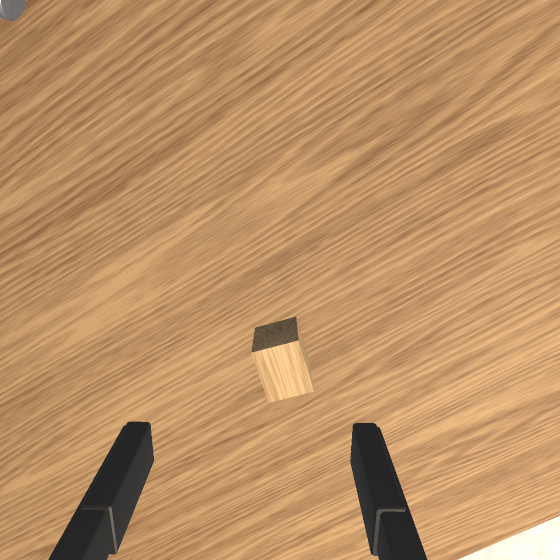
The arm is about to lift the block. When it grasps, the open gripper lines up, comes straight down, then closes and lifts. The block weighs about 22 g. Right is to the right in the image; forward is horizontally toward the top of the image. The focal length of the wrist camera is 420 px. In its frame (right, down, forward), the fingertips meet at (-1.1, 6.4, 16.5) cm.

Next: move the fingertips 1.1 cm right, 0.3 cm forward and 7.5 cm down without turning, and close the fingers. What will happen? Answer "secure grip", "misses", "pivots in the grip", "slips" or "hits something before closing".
misses

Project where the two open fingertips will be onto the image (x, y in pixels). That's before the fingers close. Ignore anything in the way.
(209, 348) and (348, 348)

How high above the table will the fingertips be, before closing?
4.4 cm

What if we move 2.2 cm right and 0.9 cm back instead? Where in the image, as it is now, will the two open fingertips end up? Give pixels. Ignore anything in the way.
(209, 460) and (404, 461)

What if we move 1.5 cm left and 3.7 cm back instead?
(125, 515) and (311, 516)
